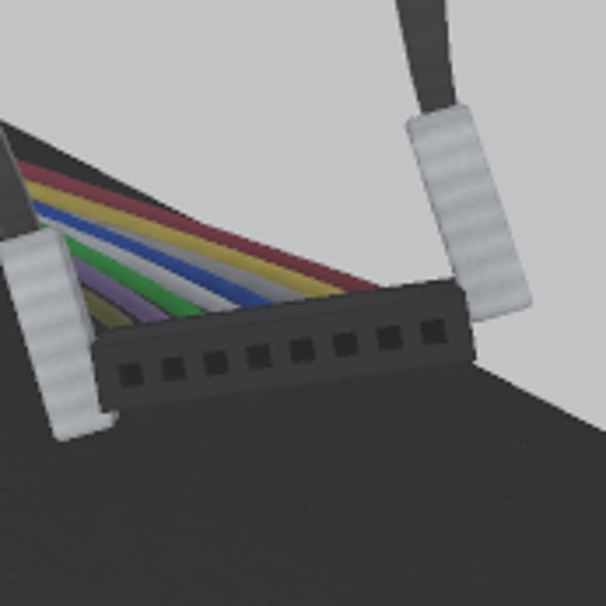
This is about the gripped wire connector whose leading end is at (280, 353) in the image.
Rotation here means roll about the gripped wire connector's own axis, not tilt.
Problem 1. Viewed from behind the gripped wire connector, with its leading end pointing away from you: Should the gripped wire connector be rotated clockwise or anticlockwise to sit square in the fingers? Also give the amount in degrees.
8° clockwise
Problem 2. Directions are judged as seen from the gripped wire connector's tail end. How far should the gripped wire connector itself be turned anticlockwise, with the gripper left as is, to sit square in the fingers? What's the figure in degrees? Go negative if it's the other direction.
-8
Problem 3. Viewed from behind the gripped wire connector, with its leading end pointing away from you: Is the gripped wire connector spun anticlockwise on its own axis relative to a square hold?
yes
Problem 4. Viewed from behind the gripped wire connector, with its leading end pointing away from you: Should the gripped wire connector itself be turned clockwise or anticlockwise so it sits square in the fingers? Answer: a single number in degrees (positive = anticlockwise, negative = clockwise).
-8
